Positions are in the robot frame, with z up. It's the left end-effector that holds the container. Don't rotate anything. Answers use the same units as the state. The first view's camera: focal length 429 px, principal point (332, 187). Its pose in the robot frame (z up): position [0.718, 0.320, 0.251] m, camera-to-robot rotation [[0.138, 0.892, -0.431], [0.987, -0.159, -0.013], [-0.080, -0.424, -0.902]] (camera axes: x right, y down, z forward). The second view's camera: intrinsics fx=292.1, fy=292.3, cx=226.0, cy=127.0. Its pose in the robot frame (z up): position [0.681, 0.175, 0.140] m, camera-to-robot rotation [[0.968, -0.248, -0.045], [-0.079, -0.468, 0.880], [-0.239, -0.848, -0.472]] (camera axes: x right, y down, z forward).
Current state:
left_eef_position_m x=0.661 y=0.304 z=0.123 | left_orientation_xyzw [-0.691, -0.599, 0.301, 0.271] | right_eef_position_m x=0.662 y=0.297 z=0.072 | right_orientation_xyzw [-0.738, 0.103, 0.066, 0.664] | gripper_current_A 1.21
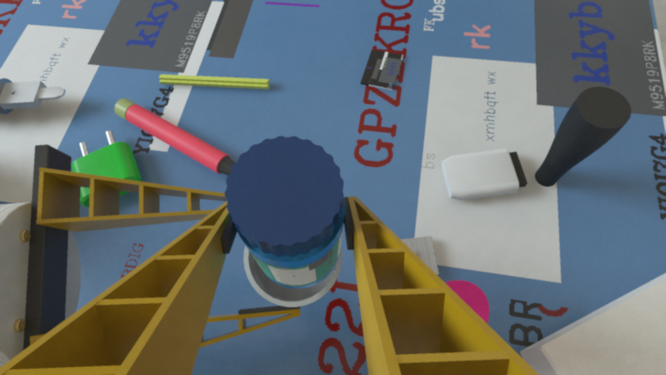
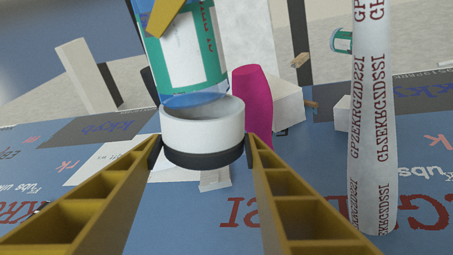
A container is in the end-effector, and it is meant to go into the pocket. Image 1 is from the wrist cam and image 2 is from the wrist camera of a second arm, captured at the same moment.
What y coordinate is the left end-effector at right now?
0.304
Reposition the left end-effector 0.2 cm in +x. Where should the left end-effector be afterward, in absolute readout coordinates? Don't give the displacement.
x=0.663 y=0.304 z=0.123
